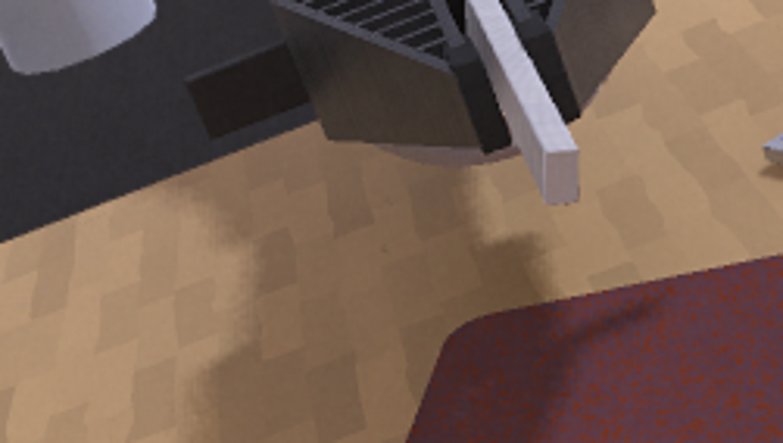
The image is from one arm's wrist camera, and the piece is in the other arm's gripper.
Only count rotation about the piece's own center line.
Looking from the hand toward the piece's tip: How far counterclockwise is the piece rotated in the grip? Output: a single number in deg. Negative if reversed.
+16.5
